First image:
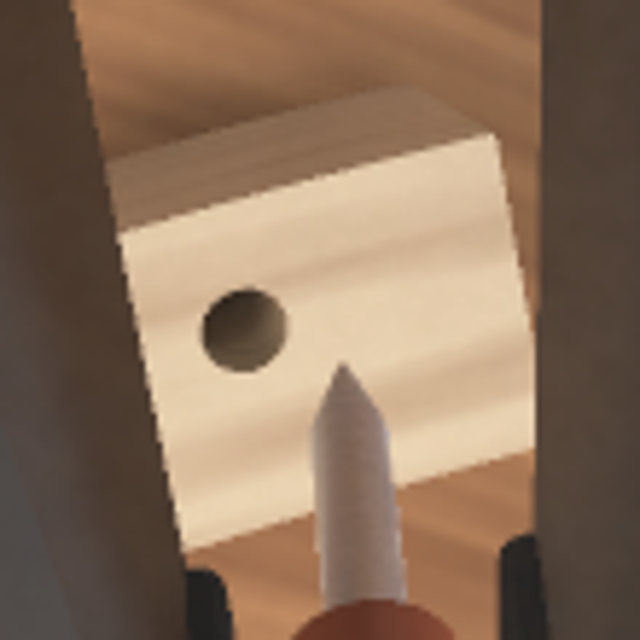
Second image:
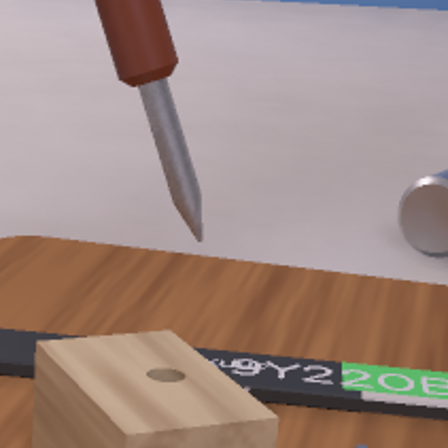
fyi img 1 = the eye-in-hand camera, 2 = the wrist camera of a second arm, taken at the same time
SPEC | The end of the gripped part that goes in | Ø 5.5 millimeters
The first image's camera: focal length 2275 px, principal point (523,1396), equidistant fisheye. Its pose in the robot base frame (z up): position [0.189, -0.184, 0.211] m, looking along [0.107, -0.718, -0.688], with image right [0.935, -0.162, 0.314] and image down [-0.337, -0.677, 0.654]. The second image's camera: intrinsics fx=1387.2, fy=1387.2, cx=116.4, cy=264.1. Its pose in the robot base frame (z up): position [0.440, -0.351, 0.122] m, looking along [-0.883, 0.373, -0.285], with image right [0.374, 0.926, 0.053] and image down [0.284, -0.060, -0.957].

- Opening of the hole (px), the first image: (244,330)
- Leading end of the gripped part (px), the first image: (342,367)
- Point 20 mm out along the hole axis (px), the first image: (300,398)
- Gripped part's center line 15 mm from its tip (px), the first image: (354,492)
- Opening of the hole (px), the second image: (165,375)
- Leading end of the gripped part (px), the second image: (200,241)
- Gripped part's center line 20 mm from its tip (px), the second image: (169,137)
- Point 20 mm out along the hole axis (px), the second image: (172,274)
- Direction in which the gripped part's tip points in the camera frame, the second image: [0.29, 0.94, 0.15]
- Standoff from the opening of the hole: 26.9 mm
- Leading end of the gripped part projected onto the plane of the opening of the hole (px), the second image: (190,377)
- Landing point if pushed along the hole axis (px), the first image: (262,279)
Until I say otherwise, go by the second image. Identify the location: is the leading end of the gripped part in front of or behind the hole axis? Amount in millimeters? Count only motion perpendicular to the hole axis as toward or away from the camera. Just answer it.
0.4 mm in front
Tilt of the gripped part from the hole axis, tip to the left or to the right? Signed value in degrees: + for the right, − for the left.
21
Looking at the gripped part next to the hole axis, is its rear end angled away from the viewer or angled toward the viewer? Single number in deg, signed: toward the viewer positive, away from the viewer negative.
-6
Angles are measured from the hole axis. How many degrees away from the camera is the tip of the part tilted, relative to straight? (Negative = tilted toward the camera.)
-6°
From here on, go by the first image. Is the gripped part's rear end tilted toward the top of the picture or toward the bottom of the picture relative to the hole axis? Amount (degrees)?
18° down
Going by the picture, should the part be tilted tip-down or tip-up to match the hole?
tip-down
